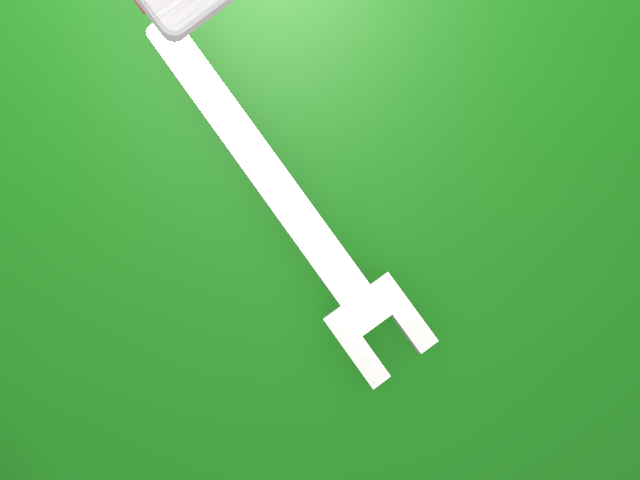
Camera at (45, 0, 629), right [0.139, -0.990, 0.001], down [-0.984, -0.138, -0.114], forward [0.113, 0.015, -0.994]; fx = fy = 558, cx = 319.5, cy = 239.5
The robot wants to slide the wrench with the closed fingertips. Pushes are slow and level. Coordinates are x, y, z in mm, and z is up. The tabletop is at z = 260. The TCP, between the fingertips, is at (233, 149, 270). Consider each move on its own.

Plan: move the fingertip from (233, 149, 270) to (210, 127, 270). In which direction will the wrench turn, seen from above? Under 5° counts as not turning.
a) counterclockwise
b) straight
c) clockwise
b

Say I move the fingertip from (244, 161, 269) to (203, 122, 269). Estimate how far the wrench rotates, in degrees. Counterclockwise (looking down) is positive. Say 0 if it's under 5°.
0

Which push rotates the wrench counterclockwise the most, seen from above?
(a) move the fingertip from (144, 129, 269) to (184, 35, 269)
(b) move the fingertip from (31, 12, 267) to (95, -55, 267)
(b)

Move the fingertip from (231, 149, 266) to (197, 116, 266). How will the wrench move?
It slides along with almost no turn.
